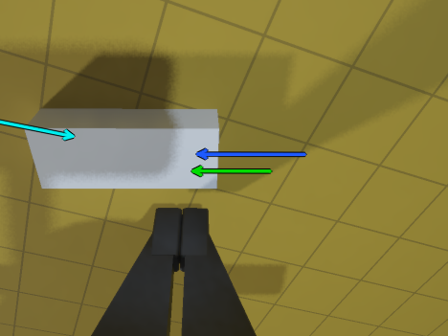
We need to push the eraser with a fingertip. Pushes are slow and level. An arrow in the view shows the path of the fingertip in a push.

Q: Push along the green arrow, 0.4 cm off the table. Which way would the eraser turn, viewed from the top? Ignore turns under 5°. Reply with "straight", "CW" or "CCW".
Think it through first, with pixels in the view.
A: The push goes from (270, 171) to (193, 171).
In the view, it goes mostly left.
The center of mass is at (129, 148).
The push's line passes below the center of mass.
Pushing left, below the center of mass, turns it clockwise.
Answer: CW
